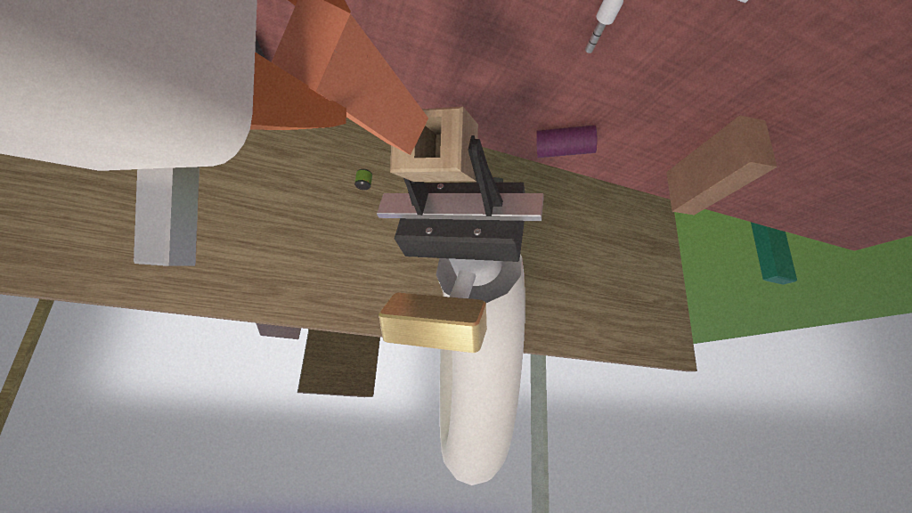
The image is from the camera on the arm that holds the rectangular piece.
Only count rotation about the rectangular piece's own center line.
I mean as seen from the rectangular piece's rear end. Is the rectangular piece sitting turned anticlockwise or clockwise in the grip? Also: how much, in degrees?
clockwise, 25 degrees
